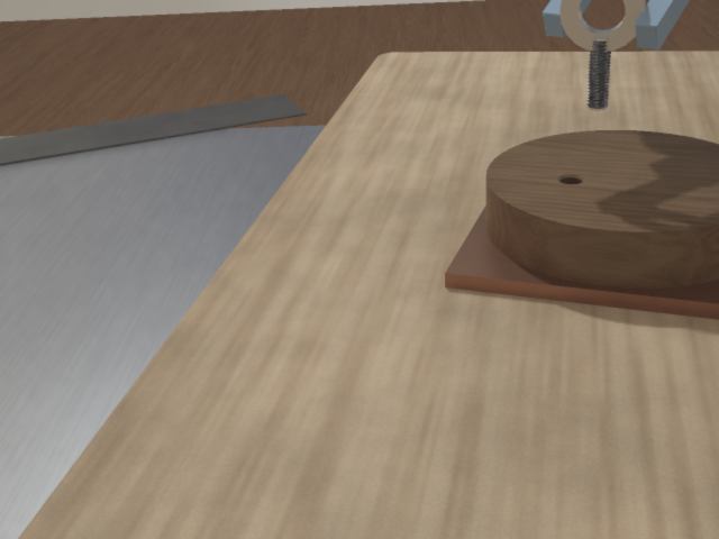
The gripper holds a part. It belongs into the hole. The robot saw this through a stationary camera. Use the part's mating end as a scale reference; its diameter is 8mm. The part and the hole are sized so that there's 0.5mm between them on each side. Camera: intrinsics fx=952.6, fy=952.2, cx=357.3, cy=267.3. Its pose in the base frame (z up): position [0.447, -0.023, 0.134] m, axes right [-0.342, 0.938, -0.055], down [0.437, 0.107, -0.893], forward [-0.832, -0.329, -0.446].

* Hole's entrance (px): [571, 179]
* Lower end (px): [597, 106]
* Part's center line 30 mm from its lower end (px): [601, 29]
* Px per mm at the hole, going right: 2.6
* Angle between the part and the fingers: 68°
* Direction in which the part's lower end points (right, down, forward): [0.08, 0.86, 0.51]
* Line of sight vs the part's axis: 68°
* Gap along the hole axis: 29.4 mm
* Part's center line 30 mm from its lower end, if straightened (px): [602, 27]
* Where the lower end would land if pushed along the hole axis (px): [593, 178]

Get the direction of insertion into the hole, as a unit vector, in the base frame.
[0.00, 0.00, -1.00]

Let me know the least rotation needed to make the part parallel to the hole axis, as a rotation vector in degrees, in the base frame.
[0, -4, 0]

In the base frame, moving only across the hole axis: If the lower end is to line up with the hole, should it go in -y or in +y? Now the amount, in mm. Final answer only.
-y, 8.2 mm

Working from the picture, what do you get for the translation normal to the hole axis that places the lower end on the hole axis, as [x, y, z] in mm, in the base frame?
[2.2, -8.2, 0.0]

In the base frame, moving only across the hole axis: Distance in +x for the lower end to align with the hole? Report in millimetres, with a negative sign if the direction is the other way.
+2.2

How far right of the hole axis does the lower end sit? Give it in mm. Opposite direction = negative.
+8.4

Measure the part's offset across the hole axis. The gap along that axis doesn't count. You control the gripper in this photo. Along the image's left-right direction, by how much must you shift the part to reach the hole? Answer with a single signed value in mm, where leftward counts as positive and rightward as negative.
+8.4 mm
